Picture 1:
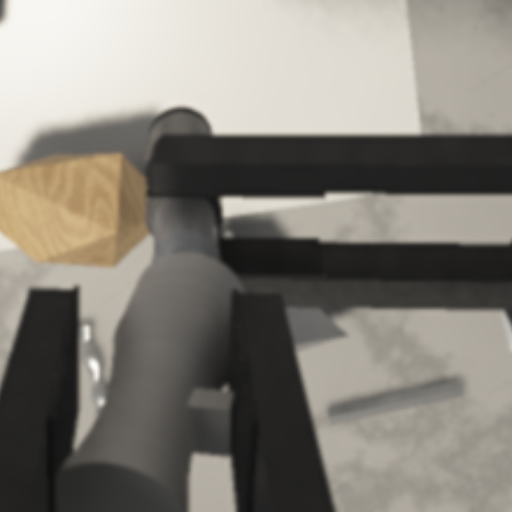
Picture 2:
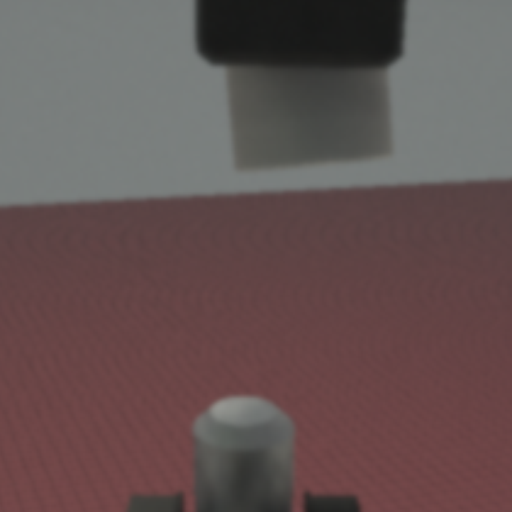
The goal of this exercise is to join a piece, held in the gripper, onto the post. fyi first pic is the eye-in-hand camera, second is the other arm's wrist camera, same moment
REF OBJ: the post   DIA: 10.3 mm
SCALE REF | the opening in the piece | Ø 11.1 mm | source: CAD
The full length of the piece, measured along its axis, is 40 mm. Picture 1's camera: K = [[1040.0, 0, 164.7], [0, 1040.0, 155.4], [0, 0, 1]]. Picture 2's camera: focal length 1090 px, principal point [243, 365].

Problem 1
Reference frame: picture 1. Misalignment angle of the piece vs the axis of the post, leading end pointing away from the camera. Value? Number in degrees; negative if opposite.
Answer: -5

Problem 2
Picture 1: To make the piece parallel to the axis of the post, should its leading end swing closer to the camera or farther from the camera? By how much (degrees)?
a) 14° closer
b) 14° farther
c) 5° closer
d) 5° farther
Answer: d

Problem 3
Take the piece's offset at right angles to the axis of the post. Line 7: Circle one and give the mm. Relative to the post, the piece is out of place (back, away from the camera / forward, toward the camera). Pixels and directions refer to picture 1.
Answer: Forward, toward the camera, 6 mm

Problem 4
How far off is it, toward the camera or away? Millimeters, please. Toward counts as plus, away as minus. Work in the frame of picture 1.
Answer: +6 mm

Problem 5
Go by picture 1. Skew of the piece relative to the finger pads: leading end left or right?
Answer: right
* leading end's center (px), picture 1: [191, 301]
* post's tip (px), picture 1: [186, 267]
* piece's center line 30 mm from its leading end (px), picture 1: [137, 456]
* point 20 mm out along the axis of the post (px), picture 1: [189, 328]
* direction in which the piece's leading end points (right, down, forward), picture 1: [0.20, -0.40, 0.89]
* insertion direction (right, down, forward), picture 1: [0.00, -0.31, 0.95]
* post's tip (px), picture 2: [243, 410]
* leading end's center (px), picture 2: [314, 164]
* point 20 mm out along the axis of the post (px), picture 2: [243, 218]
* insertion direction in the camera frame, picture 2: [0.00, 0.92, 0.39]
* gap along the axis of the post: 25 mm
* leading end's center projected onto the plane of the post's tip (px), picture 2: [307, 412]
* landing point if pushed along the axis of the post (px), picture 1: [187, 227]

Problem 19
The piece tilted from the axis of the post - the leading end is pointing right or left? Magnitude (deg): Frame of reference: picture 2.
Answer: right, 6°
